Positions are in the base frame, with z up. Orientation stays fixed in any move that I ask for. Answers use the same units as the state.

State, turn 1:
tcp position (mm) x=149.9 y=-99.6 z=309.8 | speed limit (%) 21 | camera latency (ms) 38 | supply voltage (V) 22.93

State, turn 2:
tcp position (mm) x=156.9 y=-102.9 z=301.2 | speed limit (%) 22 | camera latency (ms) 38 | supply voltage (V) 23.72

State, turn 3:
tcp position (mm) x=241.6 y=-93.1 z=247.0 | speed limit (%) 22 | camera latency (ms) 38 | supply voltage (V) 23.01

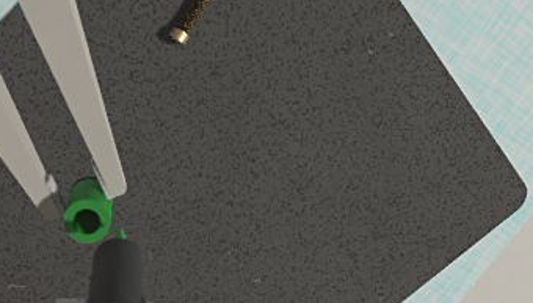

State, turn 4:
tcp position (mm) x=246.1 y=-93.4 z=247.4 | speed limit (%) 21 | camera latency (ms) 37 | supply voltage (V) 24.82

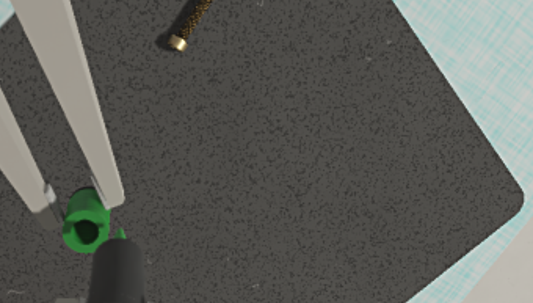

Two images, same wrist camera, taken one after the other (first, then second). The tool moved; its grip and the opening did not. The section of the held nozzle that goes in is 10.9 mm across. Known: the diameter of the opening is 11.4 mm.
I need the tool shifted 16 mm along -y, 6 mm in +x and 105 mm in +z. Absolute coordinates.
x=252.1 y=-109.4 z=352.4
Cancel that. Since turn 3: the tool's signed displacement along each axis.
x=4.5 y=-0.3 z=0.4
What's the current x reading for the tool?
246.1 mm
